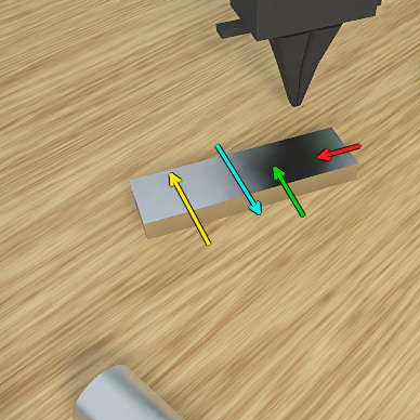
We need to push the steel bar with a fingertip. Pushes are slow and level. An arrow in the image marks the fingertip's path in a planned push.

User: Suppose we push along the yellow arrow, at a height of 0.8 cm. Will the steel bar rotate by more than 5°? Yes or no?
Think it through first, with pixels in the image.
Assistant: The push goes from (208, 243) to (171, 175).
In the image, it goes mostly up.
The center of mass is at (245, 179).
The push's line passes left of the center of mass.
Pushing up, left of the center of mass, turns it clockwise.
Answer: Yes
